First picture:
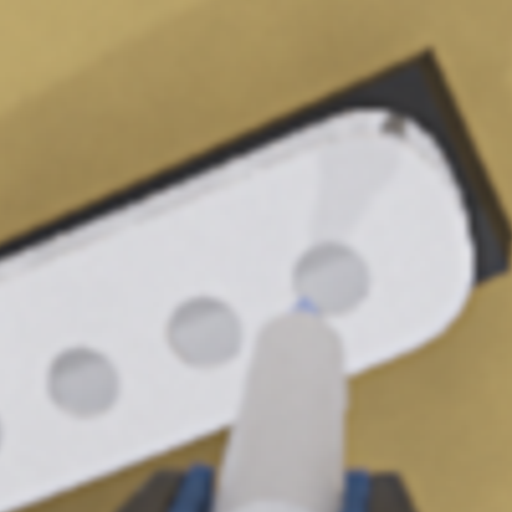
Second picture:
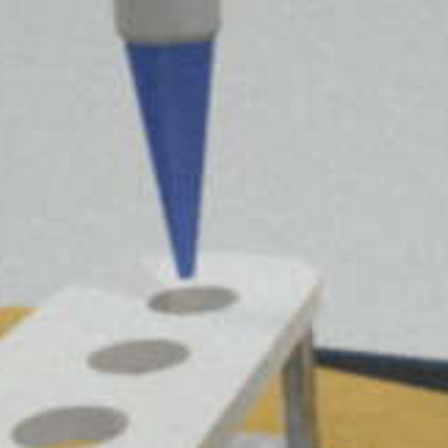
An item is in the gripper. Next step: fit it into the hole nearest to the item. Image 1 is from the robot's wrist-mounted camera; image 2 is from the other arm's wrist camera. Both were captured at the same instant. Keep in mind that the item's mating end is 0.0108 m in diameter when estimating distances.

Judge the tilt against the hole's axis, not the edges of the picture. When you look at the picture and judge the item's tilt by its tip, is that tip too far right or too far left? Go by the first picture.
The tip is too far left.
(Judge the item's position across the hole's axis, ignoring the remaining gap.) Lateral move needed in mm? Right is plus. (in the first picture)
3.8 mm
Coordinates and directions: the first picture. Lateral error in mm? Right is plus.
-3.8 mm
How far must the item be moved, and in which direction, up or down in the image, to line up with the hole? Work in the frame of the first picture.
2.7 mm up
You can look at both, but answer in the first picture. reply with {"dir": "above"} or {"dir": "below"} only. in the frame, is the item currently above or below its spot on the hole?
{"dir": "below"}
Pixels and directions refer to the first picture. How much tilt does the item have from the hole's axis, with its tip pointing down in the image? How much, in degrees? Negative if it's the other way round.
0
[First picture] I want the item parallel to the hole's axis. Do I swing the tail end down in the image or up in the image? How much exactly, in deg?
0°
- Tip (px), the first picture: [304, 303]
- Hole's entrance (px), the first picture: [330, 280]
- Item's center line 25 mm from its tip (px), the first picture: [299, 347]
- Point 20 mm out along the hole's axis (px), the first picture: [324, 311]
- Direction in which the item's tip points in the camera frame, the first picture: [-0.03, -0.02, 1.00]
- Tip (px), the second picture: [186, 277]
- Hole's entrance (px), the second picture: [193, 300]
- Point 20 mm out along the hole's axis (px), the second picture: [178, 143]
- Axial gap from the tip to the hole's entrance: 4.4 mm
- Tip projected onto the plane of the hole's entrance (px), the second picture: [189, 310]
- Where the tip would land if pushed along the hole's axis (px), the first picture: [306, 297]
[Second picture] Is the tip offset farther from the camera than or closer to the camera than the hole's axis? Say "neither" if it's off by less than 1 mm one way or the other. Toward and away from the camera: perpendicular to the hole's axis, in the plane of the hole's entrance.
Closer
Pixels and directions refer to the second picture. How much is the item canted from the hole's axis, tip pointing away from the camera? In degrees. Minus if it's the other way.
-1
